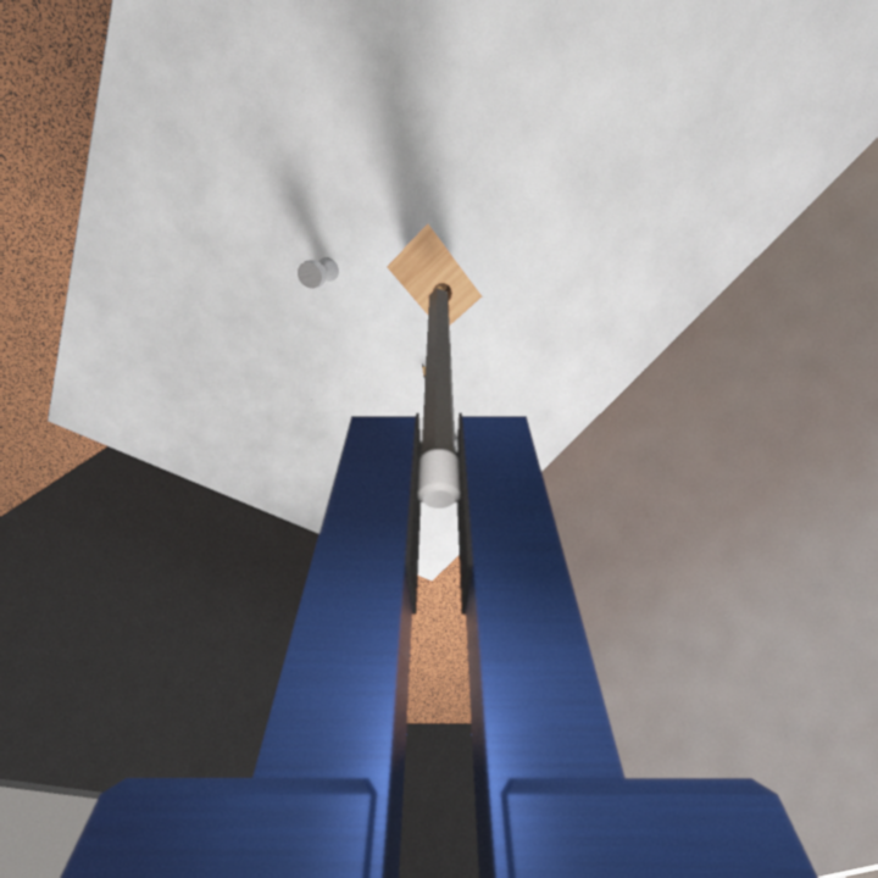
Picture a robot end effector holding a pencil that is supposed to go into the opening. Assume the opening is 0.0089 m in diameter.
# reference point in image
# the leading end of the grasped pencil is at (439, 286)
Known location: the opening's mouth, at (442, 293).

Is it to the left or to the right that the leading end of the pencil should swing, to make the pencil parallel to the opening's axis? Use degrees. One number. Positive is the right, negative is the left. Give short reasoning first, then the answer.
Leading end at (439, 286)
50 mm back along its center line: (439, 347)
If it were straight, that would be at (445, 306)
The difference has a component of 5.9 px to the left
At about 3.2 px/mm, that's 5.9 / 3.2 = 1.8 mm
Its back end leans asin(1.8 / 50) = 2° that way, so its leading end points to the right
Final answer: -2
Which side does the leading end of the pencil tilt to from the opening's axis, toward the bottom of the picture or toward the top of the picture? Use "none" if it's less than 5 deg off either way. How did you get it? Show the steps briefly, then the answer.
Leading end at (439, 286)
50 mm back along its center line: (439, 347)
If it were straight, that would be at (445, 306)
The difference has a component of 42.4 px toward the bottom of the picture
At about 3.29 px/mm, that's 42.4 / 3.29 = 12.9 mm
Its back end leans asin(12.9 / 50) = 15° that way, so its leading end points toward the top of the picture
Final answer: up
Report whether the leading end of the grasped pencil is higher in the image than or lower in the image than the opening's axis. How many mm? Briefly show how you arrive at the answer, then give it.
Leading end at (439, 286), opening at (442, 293)
Gap along the axis ≈ 6.3 mm
Pushed straight in, it lands at (438, 284)
Its miss has a component of 8.8 px toward the top of the picture
Scale that way ≈ 2.43 px/mm
Offset = 8.8 / 2.43 = 3.6 mm
Final answer: 3.6 mm higher
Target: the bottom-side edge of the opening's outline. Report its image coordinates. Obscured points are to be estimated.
(442, 304)
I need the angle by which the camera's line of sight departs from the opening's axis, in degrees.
8
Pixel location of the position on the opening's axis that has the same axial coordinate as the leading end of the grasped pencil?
(442, 295)
